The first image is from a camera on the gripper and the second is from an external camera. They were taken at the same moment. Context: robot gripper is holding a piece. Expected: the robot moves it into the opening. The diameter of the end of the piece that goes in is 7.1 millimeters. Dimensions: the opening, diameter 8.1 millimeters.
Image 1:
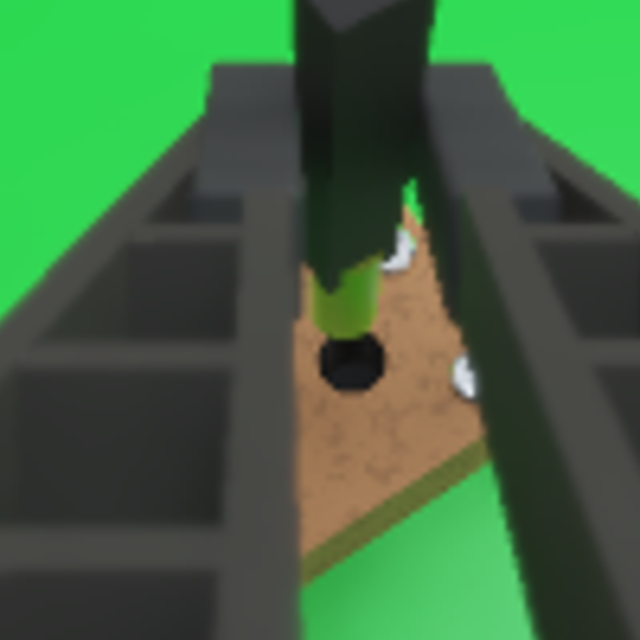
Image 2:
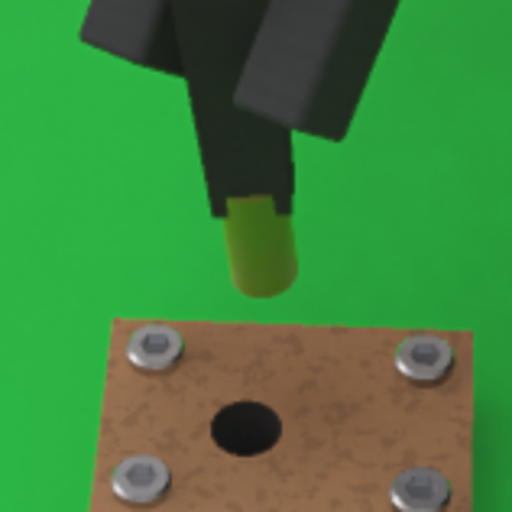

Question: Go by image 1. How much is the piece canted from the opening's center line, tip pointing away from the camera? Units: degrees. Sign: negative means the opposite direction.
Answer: -4
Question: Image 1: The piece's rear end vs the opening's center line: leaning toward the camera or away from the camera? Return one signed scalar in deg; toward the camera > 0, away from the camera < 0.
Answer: -4
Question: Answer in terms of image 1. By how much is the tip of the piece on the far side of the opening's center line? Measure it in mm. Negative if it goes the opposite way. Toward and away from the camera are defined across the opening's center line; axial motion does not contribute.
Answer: -2.9
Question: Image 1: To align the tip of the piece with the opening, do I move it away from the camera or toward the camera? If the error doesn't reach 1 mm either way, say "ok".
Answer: away
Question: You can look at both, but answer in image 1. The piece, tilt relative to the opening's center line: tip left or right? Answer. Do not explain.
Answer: left
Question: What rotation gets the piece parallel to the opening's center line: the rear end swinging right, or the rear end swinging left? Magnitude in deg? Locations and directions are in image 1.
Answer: left, 5°
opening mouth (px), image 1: (351, 360)
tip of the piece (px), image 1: (343, 309)
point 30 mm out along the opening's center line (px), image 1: (341, 255)
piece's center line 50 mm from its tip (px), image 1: (362, 26)
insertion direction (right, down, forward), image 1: [0.07, 0.55, 0.83]
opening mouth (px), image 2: (246, 428)
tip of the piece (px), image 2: (264, 273)
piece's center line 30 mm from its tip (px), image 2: (235, 65)
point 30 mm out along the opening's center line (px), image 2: (247, 244)
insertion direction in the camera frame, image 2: [0.08, 0.55, 0.83]
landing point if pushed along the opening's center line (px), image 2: (262, 412)
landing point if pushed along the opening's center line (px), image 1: (351, 384)
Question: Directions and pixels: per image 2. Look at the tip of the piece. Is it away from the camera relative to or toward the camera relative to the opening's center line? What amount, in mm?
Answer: away, 2.3 mm
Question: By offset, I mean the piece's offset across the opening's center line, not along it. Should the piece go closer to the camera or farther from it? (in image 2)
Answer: Closer
